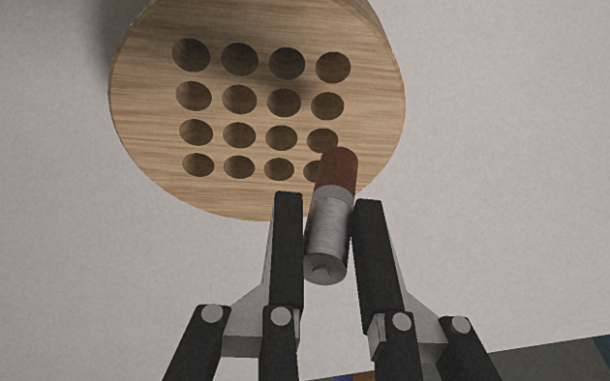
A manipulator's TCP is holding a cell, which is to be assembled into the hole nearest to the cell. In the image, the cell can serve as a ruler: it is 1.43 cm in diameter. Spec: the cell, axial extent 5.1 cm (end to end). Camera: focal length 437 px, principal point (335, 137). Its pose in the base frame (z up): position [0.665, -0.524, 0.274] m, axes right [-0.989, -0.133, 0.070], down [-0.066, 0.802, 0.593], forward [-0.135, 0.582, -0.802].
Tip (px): (339, 161)

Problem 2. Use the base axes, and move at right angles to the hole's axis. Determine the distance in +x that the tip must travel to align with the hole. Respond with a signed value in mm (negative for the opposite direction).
2.7

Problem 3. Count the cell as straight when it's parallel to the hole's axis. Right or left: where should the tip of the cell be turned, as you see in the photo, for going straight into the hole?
left

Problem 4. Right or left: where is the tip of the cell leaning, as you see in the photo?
right

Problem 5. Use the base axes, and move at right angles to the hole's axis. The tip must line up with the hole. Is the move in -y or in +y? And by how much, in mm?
-y, 1.2 mm
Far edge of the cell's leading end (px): (340, 175)
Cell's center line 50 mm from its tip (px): (321, 270)
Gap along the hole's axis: 35.7 mm

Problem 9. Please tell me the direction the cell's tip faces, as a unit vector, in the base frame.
[-0.18, 0.00, -0.98]

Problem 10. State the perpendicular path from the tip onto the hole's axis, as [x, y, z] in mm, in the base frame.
[2.7, -1.2, 0.0]
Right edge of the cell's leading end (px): (358, 161)
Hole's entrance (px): (327, 106)
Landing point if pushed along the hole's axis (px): (333, 109)

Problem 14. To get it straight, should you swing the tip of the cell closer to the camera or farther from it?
closer

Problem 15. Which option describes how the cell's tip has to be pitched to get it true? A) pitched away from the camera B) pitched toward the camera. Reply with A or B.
B
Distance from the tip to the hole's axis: 3.0 mm
